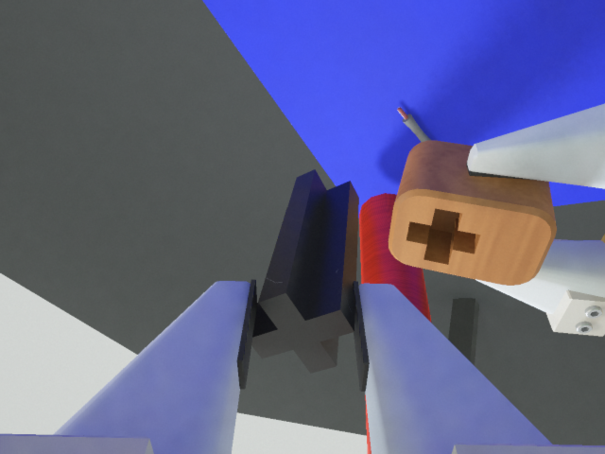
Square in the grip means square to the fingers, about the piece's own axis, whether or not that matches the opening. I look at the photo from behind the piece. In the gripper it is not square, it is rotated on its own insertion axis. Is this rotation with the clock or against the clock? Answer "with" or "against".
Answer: against

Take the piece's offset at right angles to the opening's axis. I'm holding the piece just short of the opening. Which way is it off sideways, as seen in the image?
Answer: Left.

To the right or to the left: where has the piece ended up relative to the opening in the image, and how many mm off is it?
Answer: To the left, 34.0 mm

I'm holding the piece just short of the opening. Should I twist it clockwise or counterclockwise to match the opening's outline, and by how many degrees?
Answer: Clockwise, 30 degrees.

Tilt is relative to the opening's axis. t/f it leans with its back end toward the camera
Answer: true

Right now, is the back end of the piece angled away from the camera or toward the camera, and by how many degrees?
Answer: Toward the camera, 9 degrees

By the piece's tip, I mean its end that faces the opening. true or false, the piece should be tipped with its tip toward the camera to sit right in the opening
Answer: true

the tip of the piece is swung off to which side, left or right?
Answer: left

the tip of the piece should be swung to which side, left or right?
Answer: right

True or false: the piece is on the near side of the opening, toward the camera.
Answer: True
